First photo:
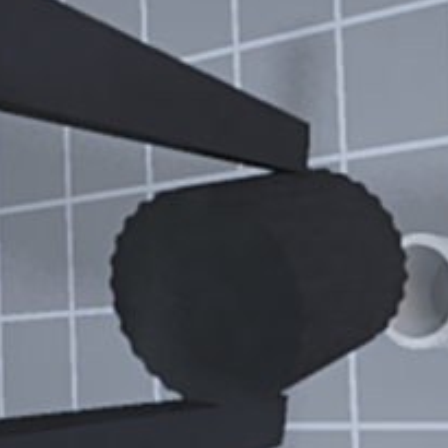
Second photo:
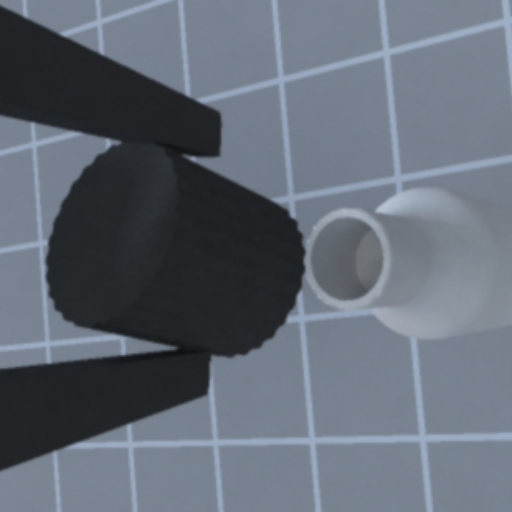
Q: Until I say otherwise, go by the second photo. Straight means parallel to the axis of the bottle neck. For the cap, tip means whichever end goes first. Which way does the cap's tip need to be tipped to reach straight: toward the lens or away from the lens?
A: Away from the lens, by 7°.

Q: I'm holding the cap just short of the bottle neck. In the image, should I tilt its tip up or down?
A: Up

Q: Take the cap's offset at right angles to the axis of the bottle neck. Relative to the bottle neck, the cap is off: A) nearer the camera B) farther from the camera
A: B

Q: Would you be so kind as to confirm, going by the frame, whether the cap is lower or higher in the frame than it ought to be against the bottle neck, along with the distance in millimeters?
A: Lower, 4 mm
